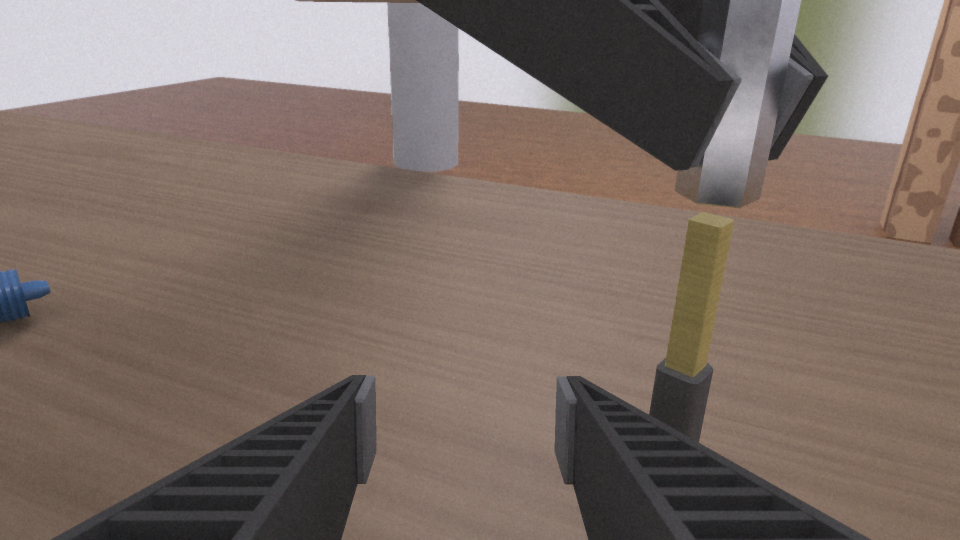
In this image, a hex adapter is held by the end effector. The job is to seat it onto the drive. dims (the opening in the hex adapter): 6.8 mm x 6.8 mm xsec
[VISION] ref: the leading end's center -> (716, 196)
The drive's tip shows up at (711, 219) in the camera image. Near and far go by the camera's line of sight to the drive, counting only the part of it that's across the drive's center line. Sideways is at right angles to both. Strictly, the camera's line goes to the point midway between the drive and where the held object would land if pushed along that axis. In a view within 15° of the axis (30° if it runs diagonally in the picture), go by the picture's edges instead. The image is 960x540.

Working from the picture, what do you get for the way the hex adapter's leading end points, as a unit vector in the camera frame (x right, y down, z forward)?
[-0.03, 0.91, 0.41]
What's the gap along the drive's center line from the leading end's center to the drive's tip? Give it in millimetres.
5 mm
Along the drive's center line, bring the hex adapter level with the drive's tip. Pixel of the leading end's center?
(712, 219)
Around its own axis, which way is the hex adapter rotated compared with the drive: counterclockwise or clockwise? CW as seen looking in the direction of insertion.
clockwise
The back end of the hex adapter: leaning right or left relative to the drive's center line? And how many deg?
0 degrees
